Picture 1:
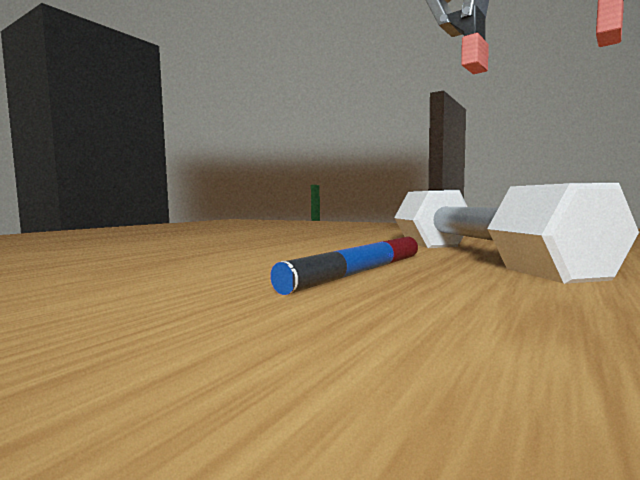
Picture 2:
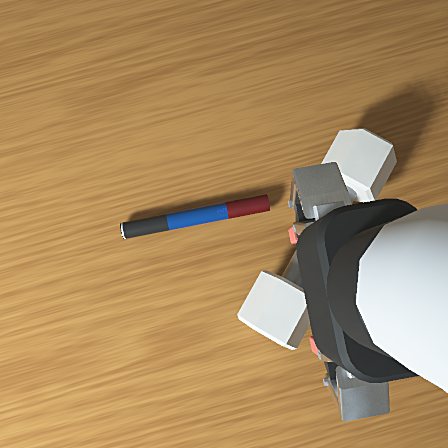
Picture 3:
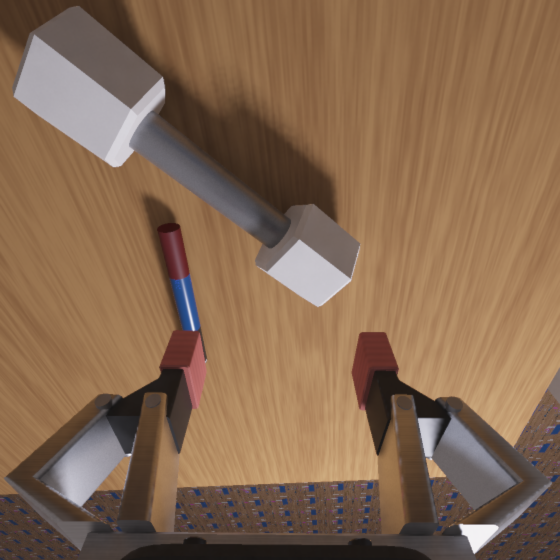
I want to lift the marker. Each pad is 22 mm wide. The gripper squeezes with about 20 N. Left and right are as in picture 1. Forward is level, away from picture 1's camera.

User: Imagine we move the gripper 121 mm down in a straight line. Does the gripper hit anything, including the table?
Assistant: Yes.
